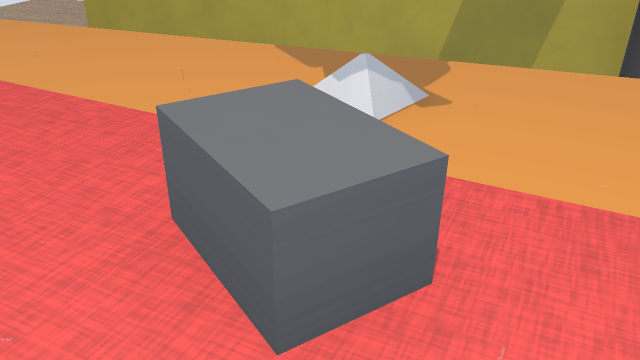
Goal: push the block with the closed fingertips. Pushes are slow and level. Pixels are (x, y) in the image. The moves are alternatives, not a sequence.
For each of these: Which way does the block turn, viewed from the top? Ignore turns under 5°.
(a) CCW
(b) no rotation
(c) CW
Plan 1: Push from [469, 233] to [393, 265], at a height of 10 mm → c
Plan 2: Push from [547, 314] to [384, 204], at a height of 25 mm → a
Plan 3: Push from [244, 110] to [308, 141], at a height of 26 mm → c
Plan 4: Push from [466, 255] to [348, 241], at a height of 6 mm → c
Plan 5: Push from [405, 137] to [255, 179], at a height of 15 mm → a
